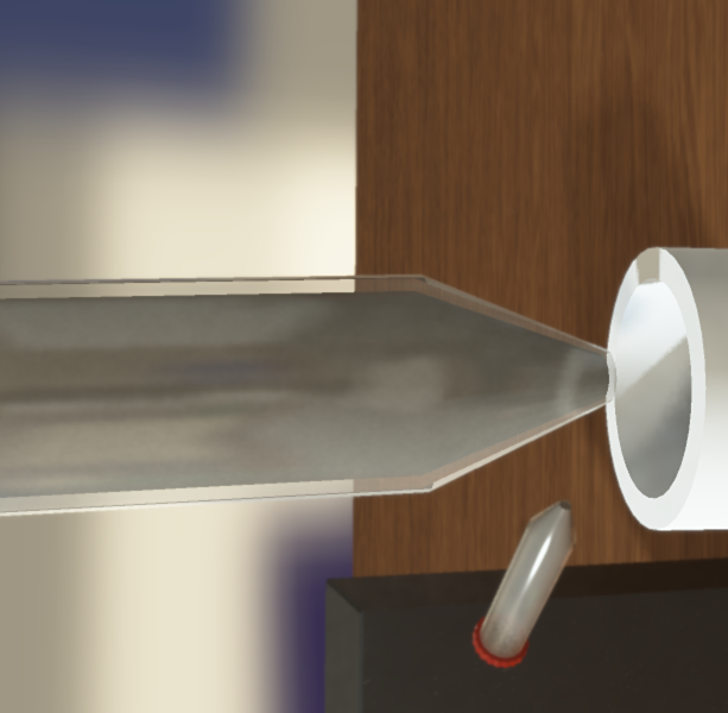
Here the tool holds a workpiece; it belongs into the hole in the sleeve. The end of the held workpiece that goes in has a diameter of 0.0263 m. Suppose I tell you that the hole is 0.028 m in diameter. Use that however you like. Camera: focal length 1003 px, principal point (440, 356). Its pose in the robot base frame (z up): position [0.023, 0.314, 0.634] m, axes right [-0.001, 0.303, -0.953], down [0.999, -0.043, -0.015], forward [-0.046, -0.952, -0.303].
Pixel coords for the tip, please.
(607, 376)
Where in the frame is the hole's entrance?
(648, 387)
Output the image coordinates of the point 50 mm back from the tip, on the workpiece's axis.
(197, 390)
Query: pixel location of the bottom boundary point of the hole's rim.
(648, 497)
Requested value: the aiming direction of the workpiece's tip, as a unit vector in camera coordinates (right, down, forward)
[0.98, -0.03, 0.18]
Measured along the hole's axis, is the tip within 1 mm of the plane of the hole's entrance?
No
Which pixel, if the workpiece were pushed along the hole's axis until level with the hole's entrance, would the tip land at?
(653, 376)
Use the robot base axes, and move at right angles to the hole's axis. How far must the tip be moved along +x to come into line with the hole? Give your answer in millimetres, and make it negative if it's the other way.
1
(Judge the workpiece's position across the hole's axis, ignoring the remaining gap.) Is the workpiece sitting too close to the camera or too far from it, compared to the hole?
Too close
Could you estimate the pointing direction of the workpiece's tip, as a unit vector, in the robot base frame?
[-0.04, 0.13, -0.99]
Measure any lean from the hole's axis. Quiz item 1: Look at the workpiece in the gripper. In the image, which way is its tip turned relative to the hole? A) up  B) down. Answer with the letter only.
A
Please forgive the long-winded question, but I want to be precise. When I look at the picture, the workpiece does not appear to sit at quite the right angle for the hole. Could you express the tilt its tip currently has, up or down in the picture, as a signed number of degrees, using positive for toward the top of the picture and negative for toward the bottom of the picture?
+2°
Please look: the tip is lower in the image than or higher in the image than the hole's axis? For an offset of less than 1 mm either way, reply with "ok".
Higher
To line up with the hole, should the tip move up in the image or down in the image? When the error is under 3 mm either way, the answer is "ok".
ok
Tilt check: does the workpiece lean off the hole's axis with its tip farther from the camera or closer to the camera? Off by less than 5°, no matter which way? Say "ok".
ok
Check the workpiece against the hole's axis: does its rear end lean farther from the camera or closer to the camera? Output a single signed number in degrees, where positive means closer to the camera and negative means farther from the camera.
2
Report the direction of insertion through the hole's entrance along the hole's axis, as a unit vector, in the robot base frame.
[0.00, 0.16, -0.99]
